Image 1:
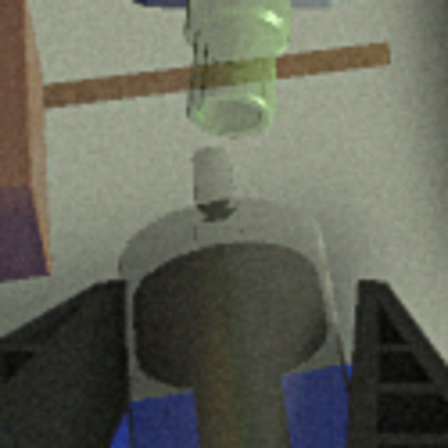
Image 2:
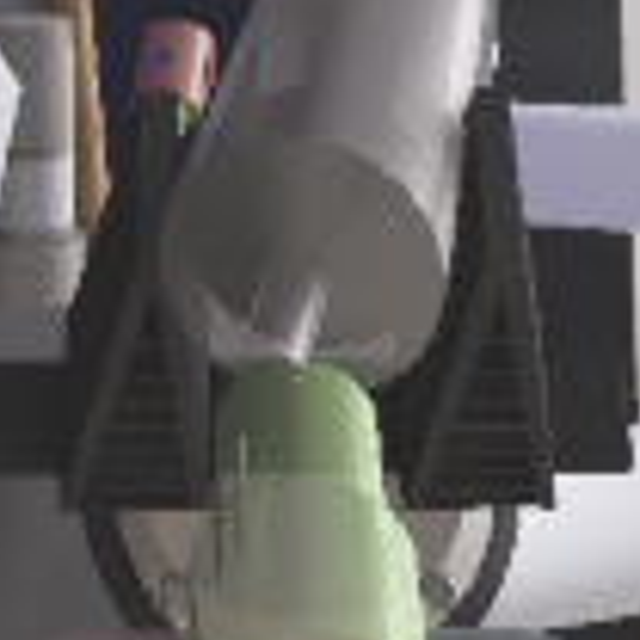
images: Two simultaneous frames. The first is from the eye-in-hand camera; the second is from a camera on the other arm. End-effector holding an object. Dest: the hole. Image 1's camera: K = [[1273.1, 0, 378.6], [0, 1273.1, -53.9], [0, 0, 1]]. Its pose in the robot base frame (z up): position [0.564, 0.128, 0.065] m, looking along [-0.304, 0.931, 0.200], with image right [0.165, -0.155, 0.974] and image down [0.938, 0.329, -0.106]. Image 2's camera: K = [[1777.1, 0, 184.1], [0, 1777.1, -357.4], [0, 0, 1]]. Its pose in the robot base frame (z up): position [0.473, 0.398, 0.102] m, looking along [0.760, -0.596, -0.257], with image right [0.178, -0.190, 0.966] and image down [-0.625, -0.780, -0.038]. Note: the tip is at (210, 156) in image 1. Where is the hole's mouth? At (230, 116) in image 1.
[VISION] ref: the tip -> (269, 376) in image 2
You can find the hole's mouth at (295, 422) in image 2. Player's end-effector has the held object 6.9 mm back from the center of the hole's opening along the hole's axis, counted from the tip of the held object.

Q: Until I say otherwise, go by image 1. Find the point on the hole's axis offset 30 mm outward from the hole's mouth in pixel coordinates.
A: (209, 352)

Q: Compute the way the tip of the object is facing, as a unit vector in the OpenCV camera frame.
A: [-0.19, -0.71, 0.68]

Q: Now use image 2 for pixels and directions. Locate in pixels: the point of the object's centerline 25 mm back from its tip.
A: (320, 194)

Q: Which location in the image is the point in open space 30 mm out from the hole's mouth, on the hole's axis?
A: (283, 161)

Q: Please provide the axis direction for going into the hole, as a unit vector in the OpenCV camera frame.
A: [-0.03, 0.31, -0.95]

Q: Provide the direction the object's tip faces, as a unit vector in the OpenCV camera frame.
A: [-0.22, 0.22, -0.95]

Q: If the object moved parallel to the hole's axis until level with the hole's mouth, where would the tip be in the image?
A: (271, 448)

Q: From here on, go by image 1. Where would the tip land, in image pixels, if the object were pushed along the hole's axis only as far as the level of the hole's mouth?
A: (215, 107)

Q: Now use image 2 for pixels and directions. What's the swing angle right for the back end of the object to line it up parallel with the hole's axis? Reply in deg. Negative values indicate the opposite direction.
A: -10.8

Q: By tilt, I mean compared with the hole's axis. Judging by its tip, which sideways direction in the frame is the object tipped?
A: Left

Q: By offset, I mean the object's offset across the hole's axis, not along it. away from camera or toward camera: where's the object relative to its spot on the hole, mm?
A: away from camera, 2 mm

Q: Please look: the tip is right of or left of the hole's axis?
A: left

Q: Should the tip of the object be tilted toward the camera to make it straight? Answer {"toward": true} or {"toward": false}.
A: {"toward": false}

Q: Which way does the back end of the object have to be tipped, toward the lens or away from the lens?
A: Toward the lens
